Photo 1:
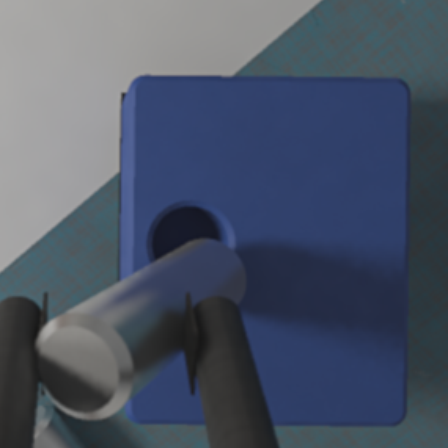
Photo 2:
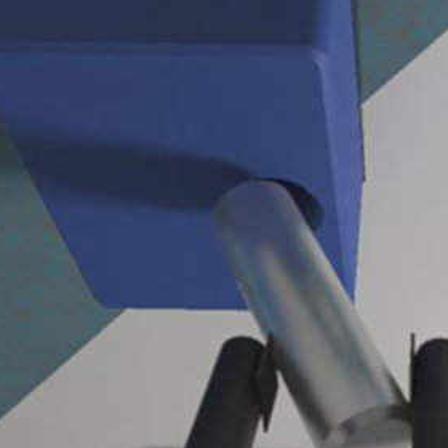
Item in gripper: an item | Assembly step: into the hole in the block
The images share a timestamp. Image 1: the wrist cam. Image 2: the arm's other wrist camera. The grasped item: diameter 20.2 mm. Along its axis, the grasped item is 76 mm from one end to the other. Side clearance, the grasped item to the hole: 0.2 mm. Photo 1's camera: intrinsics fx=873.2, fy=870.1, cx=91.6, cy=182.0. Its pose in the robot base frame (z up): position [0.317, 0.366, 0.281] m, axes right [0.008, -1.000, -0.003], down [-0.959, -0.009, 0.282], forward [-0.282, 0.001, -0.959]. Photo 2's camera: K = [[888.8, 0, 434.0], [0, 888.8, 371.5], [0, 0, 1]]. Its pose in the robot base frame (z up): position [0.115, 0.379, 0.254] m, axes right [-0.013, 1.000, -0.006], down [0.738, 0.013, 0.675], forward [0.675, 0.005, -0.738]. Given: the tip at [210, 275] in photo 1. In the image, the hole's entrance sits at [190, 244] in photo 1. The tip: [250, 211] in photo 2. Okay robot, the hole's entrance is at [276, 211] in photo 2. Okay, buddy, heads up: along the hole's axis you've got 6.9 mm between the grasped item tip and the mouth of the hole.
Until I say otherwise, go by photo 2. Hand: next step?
Tilt the item's rear end 23° left and 15° farther from the camera, pivoting on its tip. Shift the item 6.0 mm right and 6.3 mm farther from the camera. Then slide it straight in.

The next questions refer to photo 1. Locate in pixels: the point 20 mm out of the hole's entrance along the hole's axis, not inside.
[200, 250]

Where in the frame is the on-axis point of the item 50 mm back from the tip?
[133, 330]

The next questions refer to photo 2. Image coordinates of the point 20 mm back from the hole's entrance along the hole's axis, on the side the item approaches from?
[267, 274]

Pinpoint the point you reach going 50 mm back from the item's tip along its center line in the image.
[325, 355]

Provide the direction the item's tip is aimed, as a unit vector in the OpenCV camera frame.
[-0.43, -0.70, 0.57]

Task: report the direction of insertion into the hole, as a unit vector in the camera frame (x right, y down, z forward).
[0.01, -0.85, 0.52]

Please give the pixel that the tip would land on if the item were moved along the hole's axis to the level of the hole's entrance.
[254, 189]

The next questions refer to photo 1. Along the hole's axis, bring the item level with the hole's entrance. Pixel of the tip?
[206, 272]

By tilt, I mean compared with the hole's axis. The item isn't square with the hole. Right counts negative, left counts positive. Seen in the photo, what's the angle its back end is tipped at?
26°

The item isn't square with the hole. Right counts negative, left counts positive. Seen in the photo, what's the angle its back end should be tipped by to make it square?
-26°

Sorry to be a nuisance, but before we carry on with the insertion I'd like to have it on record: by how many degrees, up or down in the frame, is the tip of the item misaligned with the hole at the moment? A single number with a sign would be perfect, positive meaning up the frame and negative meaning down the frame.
+7°
